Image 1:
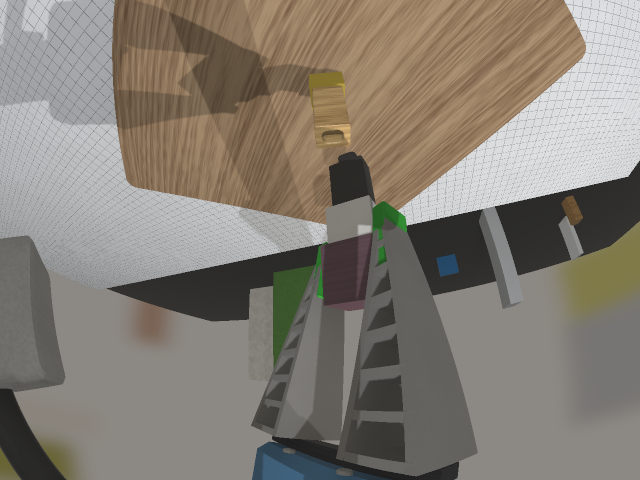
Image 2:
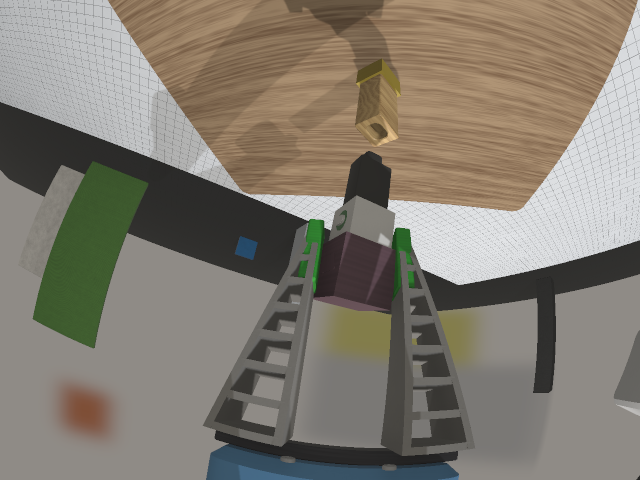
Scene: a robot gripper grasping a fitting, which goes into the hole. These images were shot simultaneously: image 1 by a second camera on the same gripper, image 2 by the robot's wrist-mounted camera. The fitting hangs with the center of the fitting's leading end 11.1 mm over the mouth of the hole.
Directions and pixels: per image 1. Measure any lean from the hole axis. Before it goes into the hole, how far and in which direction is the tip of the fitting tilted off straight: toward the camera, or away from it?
4° toward the camera

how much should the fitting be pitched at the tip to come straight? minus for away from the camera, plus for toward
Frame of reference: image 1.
-4°

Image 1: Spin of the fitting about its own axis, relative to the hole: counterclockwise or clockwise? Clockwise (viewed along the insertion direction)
counterclockwise

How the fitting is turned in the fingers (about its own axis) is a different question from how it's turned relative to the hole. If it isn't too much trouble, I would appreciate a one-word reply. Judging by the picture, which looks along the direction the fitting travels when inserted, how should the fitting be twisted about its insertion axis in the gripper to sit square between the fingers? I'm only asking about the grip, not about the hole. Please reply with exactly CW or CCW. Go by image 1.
CCW

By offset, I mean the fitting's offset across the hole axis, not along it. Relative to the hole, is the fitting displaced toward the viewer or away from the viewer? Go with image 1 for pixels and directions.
Away from the viewer

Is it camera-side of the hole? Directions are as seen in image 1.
No.
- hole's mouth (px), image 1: (333, 137)
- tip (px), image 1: (347, 157)
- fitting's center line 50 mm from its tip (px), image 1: (357, 231)
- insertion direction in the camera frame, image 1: [-0.05, -0.89, 0.45]
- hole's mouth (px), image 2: (376, 132)
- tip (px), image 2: (372, 156)
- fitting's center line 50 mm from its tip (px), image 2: (361, 231)
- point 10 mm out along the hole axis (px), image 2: (376, 143)
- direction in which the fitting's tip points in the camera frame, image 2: [0.21, -0.92, 0.33]
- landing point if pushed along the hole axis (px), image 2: (373, 144)
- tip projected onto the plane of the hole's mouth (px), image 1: (345, 144)

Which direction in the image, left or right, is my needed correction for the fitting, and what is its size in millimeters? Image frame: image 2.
Right, 2 mm

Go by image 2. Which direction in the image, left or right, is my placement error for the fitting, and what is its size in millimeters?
Left, 2 mm
